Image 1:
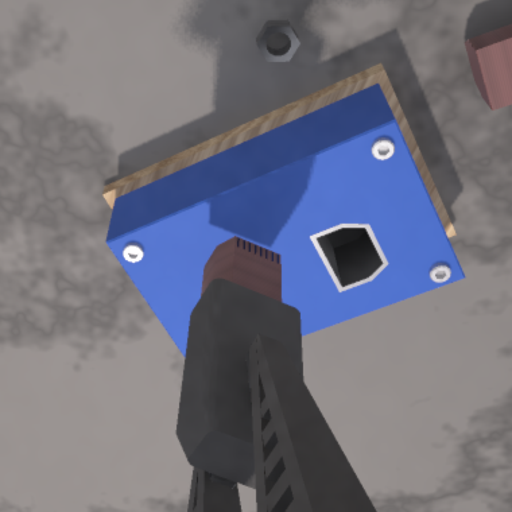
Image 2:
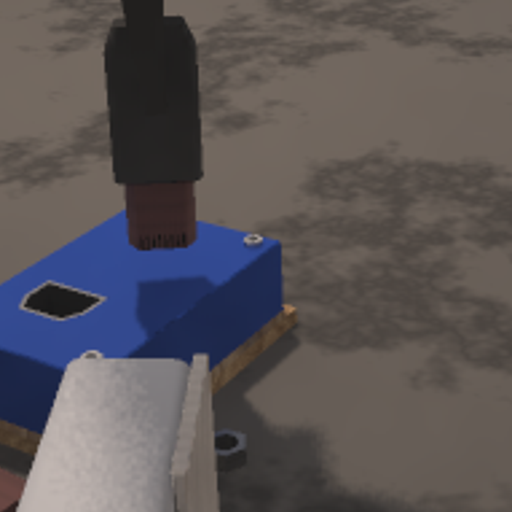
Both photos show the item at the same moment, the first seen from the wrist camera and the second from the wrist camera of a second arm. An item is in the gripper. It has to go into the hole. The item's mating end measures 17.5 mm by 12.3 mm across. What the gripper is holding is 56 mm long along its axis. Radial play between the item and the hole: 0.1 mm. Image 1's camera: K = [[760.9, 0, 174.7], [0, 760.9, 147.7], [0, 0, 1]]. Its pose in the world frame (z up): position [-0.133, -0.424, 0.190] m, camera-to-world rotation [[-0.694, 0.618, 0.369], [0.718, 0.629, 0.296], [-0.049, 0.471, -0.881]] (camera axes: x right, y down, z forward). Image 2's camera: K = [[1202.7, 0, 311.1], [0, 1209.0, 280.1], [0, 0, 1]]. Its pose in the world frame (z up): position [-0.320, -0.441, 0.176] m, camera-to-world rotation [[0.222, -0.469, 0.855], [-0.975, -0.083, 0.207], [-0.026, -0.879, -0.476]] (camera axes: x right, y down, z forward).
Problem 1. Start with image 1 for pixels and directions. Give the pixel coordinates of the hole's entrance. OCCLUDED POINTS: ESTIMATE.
[351, 254]

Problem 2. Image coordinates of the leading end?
[246, 261]

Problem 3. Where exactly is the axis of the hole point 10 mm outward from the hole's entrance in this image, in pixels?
[357, 278]

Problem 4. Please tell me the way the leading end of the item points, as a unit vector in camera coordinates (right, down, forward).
[0.10, -0.53, 0.84]

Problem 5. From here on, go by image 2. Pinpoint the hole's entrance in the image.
[58, 301]

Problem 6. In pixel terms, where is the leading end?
[163, 240]

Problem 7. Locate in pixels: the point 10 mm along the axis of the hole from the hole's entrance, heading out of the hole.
[53, 266]

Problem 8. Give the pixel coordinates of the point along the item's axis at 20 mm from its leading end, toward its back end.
[158, 165]

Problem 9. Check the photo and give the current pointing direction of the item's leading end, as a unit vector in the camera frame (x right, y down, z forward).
[0.01, 0.92, 0.40]

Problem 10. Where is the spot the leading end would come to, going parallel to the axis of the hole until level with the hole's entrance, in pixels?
[166, 280]

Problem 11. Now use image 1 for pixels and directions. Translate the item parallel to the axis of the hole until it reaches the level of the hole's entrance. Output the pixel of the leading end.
[245, 234]

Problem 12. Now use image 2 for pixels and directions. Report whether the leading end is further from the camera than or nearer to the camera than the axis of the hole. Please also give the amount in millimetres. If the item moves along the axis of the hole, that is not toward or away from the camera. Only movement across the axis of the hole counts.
4 mm further

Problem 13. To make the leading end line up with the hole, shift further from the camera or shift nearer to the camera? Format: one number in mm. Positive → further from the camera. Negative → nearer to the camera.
-4

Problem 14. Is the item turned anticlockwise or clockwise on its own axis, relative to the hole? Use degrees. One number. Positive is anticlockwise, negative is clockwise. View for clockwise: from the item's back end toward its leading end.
+38

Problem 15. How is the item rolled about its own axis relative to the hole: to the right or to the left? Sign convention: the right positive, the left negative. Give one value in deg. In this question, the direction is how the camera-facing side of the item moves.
+38

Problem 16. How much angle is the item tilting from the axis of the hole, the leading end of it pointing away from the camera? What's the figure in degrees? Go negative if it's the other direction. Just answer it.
-5

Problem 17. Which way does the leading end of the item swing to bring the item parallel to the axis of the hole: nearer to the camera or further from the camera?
further

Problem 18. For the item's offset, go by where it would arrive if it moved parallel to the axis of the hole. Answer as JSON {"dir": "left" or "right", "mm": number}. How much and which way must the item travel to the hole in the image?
{"dir": "left", "mm": 28}

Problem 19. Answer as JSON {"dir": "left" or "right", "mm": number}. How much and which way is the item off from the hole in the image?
{"dir": "right", "mm": 28}

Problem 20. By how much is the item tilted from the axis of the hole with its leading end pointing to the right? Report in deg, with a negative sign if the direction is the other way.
-2

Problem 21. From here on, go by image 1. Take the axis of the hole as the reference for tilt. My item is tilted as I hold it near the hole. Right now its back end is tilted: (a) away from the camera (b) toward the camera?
a

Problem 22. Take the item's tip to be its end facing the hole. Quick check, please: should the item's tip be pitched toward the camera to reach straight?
No
